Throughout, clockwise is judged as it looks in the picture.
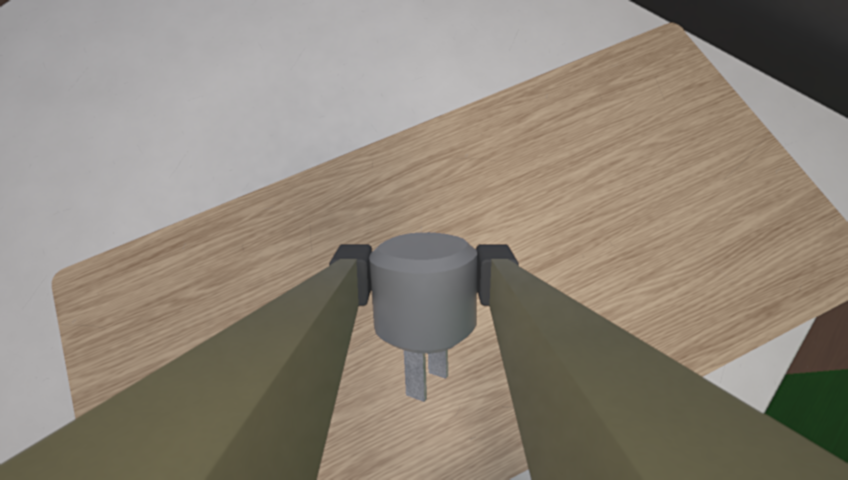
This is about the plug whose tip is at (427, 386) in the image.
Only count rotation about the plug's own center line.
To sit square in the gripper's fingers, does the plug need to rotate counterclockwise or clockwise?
Counterclockwise
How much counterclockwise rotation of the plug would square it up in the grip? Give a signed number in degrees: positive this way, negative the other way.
31
